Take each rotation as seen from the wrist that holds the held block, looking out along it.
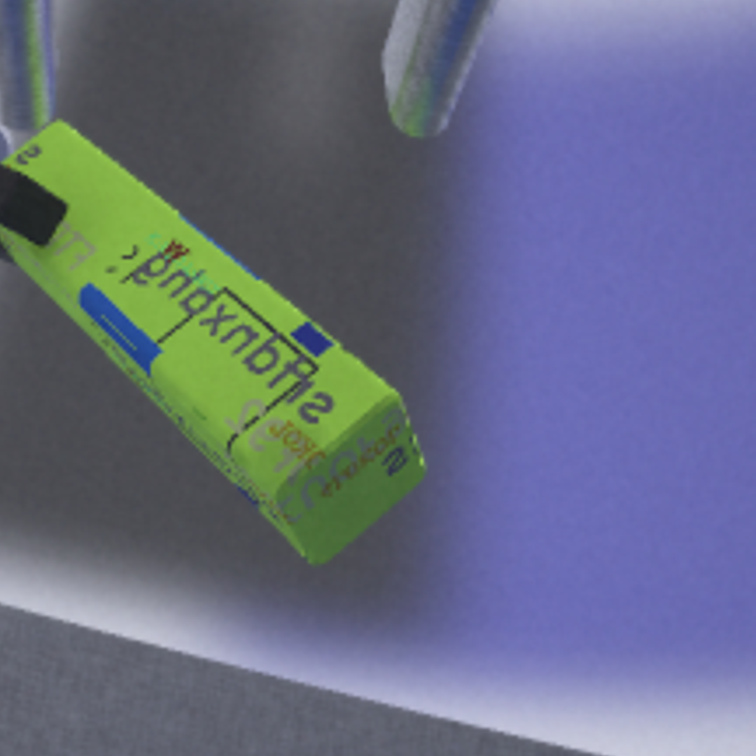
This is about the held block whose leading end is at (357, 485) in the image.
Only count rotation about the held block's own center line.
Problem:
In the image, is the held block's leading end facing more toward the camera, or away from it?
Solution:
Toward
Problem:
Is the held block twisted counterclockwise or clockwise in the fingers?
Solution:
Counterclockwise
